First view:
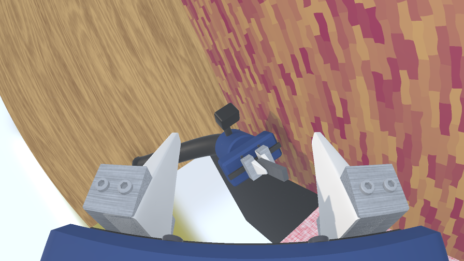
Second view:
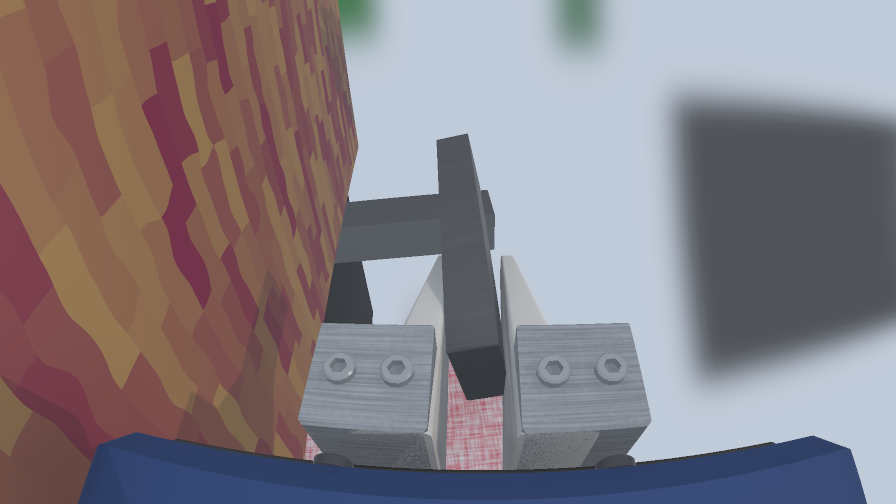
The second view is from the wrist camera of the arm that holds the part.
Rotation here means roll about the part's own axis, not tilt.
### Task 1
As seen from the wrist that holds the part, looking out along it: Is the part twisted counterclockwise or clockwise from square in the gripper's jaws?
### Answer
counterclockwise
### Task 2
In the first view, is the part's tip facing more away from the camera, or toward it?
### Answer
toward
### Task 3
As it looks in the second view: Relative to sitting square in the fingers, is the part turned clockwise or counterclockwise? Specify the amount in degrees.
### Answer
counterclockwise, 10°
